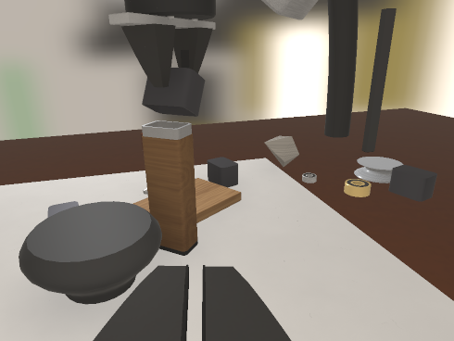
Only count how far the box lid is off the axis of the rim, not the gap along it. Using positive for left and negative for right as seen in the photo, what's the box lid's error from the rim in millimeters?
-3.8 mm

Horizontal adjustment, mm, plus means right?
-3.8 mm

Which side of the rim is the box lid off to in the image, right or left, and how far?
Right, 3.8 mm

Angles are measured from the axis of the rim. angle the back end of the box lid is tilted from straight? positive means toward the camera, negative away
-22°

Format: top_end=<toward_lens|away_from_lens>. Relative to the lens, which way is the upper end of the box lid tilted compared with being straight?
top_end=away_from_lens

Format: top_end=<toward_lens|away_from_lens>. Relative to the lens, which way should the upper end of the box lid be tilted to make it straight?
top_end=toward_lens

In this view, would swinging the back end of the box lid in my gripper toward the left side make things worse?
No

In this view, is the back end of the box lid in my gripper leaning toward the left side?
No
